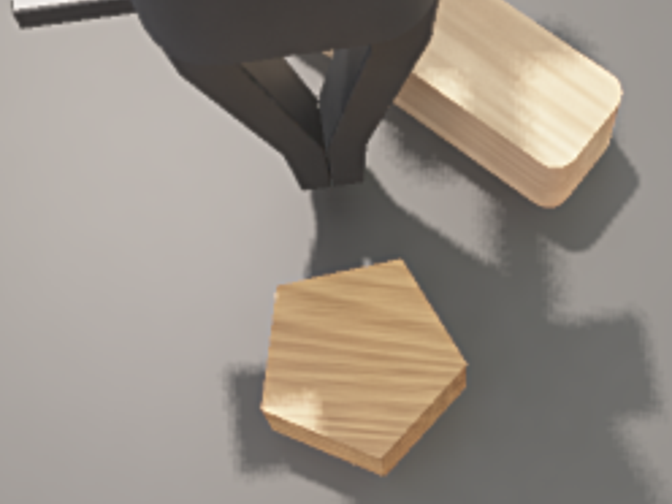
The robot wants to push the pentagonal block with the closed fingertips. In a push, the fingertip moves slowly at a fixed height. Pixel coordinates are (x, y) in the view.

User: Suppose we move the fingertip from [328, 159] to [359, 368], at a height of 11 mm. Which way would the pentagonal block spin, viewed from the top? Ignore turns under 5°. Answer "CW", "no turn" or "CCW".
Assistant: no turn
